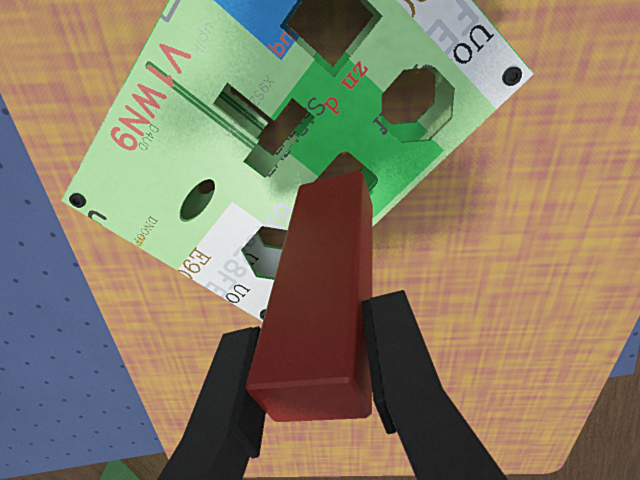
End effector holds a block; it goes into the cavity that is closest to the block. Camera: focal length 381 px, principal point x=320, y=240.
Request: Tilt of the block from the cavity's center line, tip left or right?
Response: Right
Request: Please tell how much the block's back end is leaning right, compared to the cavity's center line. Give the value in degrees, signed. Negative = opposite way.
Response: -6
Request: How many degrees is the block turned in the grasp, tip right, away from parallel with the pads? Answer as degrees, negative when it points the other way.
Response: +8
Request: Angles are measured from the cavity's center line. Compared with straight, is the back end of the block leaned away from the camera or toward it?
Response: Away from the camera
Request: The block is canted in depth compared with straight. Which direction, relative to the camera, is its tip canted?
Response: Toward the camera
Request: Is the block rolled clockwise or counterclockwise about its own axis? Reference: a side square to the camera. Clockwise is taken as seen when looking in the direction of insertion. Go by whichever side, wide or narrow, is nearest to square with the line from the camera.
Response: Counterclockwise
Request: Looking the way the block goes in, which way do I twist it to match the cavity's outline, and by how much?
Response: Counterclockwise, 31°
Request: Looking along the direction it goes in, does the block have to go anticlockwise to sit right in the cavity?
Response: Yes
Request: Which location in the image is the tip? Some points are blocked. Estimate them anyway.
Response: x=335, y=196
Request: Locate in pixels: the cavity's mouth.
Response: x=339, y=189
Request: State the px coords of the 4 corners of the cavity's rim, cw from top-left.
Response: x=343, y=148, x=381, y=179, x=334, y=226, x=298, y=198
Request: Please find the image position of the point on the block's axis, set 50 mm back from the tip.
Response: x=322, y=295
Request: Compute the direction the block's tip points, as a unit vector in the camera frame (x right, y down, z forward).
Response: [0.11, -0.66, 0.75]
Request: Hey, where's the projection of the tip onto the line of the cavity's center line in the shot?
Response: x=339, y=195
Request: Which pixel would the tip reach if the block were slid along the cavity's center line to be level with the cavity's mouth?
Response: x=335, y=189
